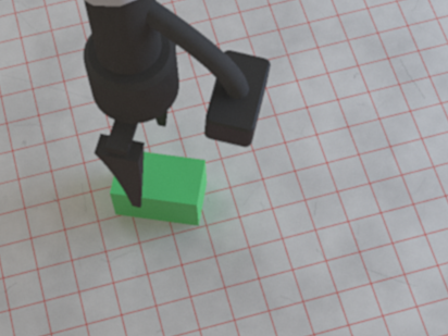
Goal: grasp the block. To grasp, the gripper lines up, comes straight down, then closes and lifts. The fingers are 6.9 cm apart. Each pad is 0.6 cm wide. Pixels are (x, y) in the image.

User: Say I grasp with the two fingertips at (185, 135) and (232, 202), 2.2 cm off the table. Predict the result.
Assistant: It slips out as the fingers close.
